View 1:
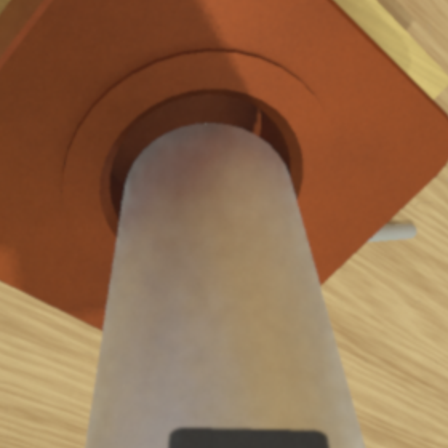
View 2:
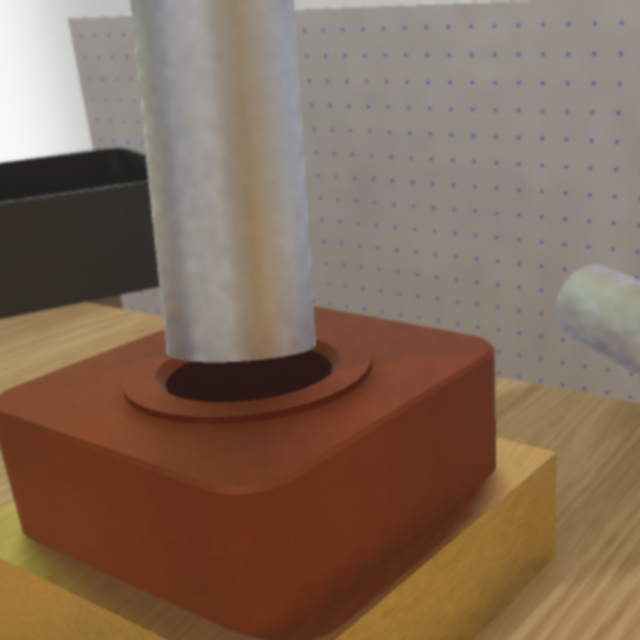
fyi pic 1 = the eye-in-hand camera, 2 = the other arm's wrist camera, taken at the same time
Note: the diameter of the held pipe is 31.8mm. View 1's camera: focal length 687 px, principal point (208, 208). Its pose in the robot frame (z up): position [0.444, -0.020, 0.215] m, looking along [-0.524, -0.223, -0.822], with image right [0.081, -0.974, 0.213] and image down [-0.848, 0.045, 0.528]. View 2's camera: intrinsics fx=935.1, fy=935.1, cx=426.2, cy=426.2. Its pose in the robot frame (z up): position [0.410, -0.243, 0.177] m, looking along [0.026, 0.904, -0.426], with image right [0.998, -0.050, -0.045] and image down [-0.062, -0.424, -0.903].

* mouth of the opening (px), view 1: (204, 186)
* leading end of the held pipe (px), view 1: (208, 200)
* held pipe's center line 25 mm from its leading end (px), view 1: (213, 280)
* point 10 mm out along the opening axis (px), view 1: (215, 213)
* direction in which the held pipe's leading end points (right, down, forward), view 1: [-0.03, -0.51, 0.86]
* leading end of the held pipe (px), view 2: (242, 348)
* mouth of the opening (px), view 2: (248, 365)
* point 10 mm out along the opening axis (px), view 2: (242, 322)
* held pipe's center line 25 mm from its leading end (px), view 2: (232, 230)
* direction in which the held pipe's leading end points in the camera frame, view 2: [0.03, 0.97, 0.25]
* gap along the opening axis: 4.1 mm
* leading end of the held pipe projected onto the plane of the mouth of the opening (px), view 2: (244, 365)
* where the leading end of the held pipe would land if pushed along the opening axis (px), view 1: (204, 189)
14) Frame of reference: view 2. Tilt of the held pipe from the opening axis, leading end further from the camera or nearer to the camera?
nearer
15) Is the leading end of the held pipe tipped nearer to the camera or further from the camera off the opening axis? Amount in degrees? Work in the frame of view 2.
10 degrees nearer
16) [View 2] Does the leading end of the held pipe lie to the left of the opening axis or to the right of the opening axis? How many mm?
0.8 mm left
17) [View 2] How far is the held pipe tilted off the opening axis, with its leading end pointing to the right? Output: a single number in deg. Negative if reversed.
-3
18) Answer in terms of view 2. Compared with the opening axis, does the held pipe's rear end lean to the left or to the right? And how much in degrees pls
3 degrees right
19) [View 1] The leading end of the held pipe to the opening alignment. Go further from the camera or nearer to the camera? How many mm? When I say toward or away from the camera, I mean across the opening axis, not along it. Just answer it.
0.8 mm nearer
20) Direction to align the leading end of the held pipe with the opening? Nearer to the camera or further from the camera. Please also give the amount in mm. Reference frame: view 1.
0.8 mm nearer
